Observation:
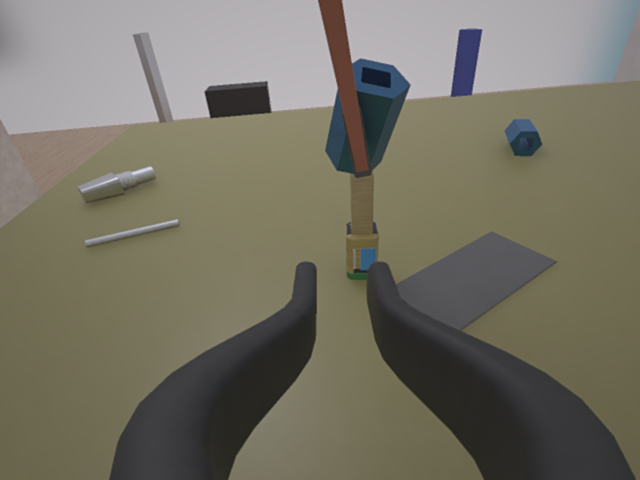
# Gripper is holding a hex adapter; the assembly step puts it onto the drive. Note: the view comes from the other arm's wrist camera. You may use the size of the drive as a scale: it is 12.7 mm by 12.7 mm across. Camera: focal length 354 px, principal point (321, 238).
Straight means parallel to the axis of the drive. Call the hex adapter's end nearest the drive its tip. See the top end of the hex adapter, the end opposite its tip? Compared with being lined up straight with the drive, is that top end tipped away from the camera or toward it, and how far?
Toward the camera, 21 degrees.

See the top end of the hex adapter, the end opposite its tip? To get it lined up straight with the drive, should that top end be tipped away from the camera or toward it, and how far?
Away from the camera, 21 degrees.

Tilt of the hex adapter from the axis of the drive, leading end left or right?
Left

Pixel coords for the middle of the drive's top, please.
(361, 171)

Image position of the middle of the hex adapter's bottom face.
(353, 156)

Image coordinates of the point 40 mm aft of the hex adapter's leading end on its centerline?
(372, 89)

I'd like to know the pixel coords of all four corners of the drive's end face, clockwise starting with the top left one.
(349, 167), (372, 166), (374, 175), (350, 176)

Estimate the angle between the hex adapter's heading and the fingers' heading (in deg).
33°

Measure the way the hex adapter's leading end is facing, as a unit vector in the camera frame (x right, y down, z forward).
[-0.15, 0.57, 0.81]

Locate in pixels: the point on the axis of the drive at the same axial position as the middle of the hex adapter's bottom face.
(361, 156)

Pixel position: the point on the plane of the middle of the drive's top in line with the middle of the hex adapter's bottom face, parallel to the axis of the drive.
(353, 171)
